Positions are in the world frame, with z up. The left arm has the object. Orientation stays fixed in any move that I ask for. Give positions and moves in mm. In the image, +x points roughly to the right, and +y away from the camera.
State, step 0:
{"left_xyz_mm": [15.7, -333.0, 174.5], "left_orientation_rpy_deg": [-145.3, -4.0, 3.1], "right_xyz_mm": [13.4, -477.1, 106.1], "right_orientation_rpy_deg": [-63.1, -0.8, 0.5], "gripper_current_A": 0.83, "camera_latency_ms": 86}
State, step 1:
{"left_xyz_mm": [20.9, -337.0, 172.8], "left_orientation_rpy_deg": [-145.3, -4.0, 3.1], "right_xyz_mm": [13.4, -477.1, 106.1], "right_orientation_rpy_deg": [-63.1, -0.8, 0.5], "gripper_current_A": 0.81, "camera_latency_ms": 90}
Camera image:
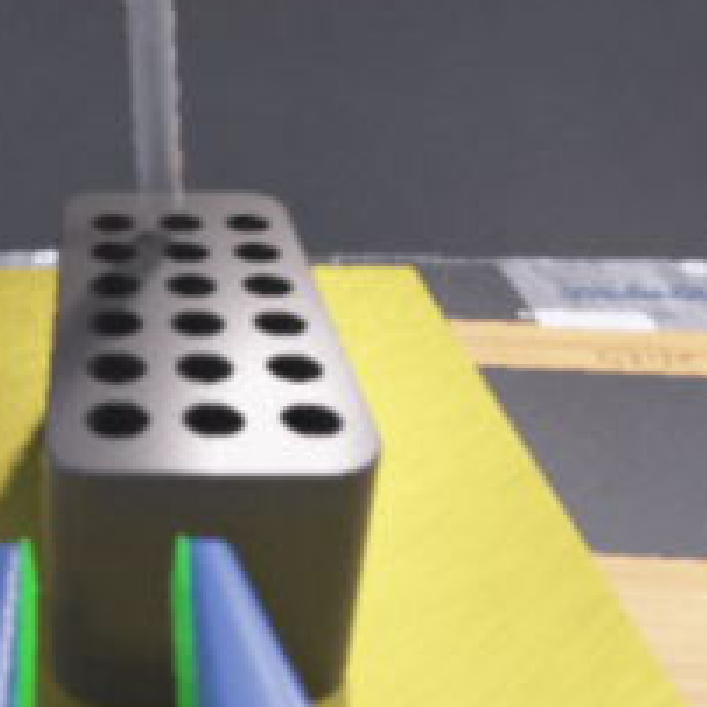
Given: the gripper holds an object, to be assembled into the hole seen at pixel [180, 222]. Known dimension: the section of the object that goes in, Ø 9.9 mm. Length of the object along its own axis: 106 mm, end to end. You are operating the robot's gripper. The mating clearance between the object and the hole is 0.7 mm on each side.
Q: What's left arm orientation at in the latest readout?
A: [-145.3, -4.0, 3.1]
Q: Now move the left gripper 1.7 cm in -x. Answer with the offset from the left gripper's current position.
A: [-17.0, 0.0, 0.0]
